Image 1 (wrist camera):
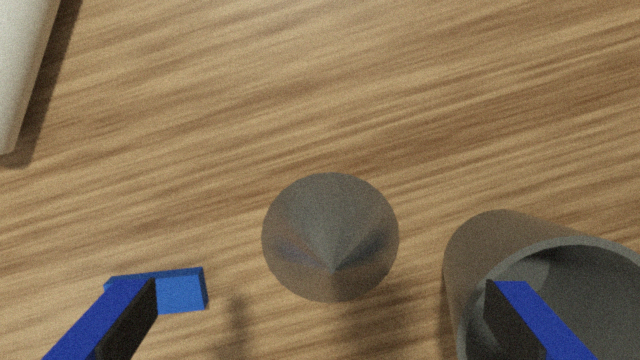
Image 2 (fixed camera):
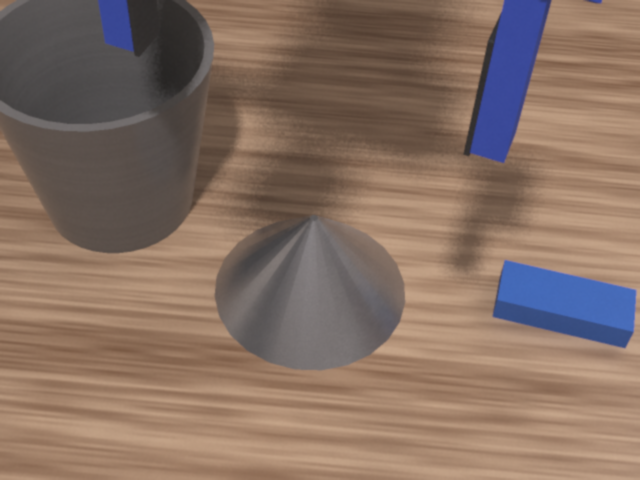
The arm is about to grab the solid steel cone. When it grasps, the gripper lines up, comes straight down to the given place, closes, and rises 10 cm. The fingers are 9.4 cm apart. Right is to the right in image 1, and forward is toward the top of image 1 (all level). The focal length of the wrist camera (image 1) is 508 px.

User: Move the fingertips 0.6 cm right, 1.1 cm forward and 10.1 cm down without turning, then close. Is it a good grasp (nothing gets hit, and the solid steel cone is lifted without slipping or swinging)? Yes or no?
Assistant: No
